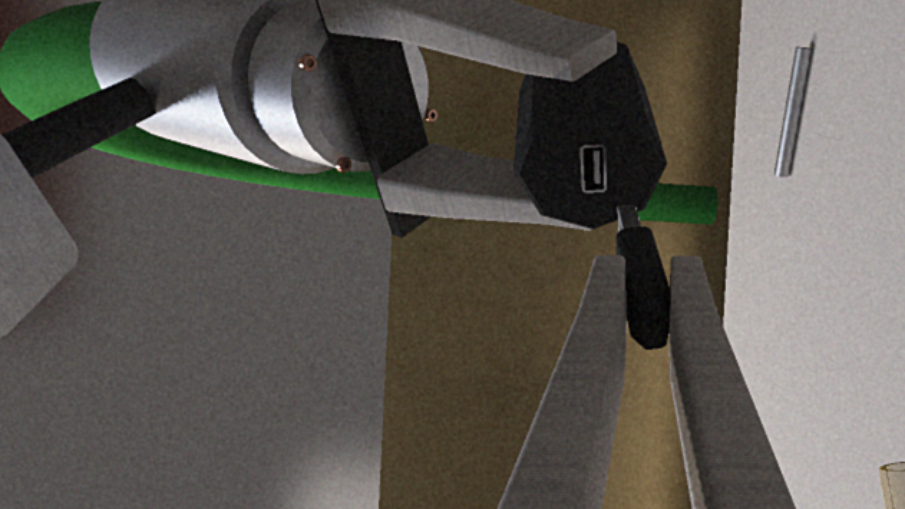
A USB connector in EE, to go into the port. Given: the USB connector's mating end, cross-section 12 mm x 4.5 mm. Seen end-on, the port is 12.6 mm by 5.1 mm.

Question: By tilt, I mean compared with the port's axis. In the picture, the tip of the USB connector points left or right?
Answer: left
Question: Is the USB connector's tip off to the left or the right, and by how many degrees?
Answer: The left, 3°
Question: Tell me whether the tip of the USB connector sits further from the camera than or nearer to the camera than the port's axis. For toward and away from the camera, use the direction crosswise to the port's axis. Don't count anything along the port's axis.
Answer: Further
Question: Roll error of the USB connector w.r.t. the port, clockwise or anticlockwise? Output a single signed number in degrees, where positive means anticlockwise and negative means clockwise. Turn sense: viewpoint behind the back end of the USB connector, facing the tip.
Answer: 1
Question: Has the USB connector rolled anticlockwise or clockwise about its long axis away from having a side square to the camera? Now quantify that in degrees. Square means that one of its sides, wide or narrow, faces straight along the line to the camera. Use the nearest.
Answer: Clockwise, 11 deg
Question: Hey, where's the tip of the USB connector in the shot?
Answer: (626, 223)
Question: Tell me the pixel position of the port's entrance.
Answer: (593, 169)
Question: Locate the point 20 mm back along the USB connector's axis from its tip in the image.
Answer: (639, 273)
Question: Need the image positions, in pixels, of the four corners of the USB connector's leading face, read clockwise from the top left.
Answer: (617, 205), (635, 203), (635, 241), (618, 243)
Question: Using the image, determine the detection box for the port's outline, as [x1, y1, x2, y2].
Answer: [582, 146, 604, 190]
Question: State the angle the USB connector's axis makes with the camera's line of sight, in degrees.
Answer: 37 deg
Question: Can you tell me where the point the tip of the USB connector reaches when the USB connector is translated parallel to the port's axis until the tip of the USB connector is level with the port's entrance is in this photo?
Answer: (624, 208)
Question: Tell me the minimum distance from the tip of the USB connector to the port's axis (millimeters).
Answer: 14.6 mm
